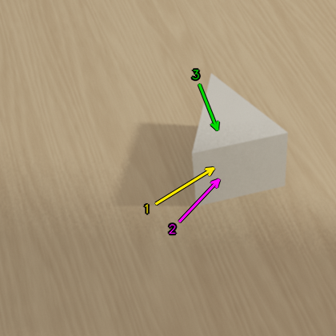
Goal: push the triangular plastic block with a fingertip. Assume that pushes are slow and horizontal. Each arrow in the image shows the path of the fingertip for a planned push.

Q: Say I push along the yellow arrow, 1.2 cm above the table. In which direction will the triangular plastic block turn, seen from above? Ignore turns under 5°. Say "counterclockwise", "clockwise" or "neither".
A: counterclockwise
